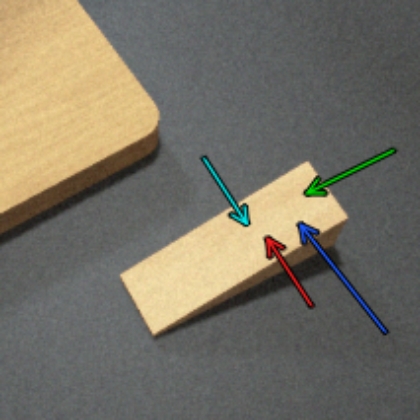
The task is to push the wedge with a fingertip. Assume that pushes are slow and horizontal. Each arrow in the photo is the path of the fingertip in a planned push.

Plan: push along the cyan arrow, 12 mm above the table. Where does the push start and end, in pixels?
From (203, 158) to (246, 223)

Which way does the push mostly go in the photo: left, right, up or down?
down

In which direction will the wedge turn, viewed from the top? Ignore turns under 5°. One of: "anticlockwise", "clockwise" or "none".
none
